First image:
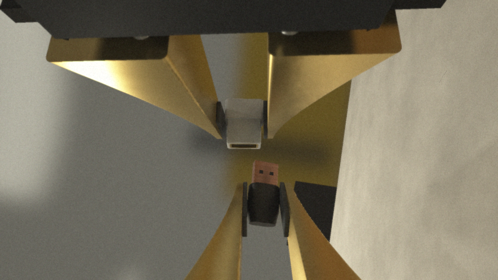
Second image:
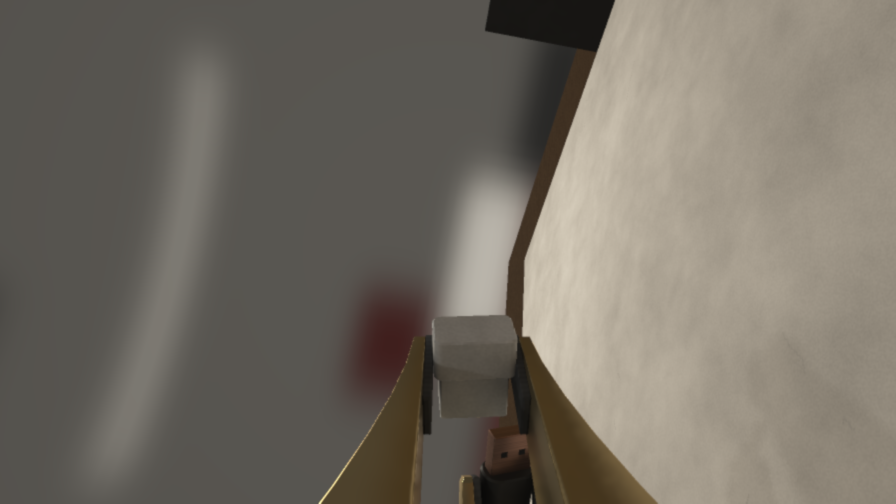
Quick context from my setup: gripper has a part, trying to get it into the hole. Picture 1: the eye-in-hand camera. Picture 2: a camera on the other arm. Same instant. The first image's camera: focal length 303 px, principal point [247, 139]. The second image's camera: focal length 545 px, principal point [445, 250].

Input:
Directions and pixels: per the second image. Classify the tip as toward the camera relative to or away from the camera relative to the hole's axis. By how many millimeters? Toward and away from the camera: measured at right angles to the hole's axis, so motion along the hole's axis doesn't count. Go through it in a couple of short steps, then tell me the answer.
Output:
The second image: tip at [511, 430], hole at [471, 405]
The first image: tip at [265, 163], hole at [243, 145]
Let g be the gap along the axis, d the offset away from the second image's camera, and s the offset to the right in the second image
s ≈ 10.8 mm
In the second image it looks 6.0 mm out along the axis: 0.76 g - 0.64 d + 0.03 s = 6.0
In the first image it looks 8.6 mm out along the axis: 0.95 g + 0.32 d - 0.06 s = 8.6
Solving: g = 9.1 mm, d = 1.9 mm
So: away, 1.9 mm
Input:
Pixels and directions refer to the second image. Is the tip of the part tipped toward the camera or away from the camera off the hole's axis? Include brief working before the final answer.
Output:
Tip at [511, 430]
20 mm back along its center line: [504, 490]
If it were straight, that would be at [508, 484]
The difference has a component of 7.1 px toward the camera
At about 2.82 px/mm, that's 7.1 / 2.82 = 2.5 mm
Its back end leans asin(2.5 / 20) = 7° that way, so its tip points away from the camera
So: away
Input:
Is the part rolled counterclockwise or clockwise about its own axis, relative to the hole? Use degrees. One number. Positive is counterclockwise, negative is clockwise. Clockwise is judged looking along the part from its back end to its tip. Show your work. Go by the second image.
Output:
Across its tip, its midline runs from [491, 433] to [531, 427]
Matched to the hole, that would run from [489, 430] to [533, 430]
So it's rolled about 15° clockwise
So: -15
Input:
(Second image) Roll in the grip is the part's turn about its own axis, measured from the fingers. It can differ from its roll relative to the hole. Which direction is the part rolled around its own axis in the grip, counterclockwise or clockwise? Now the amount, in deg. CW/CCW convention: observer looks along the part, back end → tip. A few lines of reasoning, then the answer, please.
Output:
Across its tip, its midline runs from [491, 433] to [531, 427]
Square in the fingers, that would run from [489, 430] to [533, 430]
So it's rolled about 16° clockwise
So: clockwise, 16°
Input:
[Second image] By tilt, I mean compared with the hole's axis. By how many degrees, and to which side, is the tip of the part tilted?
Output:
3° to the right
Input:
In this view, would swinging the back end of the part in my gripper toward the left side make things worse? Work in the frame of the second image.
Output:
Yes
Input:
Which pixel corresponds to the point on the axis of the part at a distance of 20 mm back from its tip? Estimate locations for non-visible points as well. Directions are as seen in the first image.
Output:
[263, 202]
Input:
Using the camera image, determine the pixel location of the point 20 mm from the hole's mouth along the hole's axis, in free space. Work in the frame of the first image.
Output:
[243, 184]
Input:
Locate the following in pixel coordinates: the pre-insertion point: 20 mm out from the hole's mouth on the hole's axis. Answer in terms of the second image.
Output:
[470, 462]
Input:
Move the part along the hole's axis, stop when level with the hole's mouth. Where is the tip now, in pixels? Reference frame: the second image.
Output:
[513, 403]
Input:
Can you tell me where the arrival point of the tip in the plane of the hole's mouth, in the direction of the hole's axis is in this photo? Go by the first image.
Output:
[265, 146]
